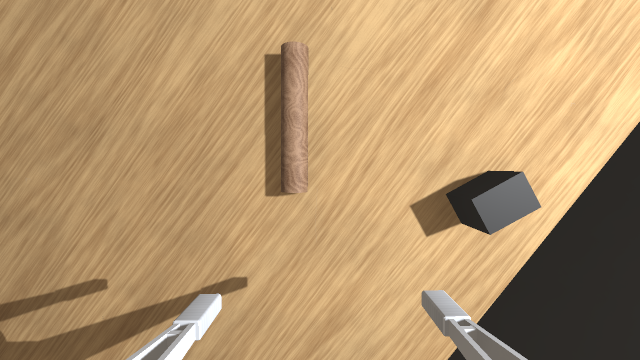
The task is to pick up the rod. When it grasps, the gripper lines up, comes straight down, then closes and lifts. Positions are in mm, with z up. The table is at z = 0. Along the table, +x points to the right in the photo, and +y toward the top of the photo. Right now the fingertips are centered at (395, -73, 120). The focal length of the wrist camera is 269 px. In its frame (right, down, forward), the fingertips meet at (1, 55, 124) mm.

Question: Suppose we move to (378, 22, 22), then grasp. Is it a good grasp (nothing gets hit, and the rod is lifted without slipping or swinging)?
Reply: No

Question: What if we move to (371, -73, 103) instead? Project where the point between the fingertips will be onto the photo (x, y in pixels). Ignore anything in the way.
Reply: (275, 283)

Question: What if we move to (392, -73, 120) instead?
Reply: (314, 299)

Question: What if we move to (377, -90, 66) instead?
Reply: (293, 284)
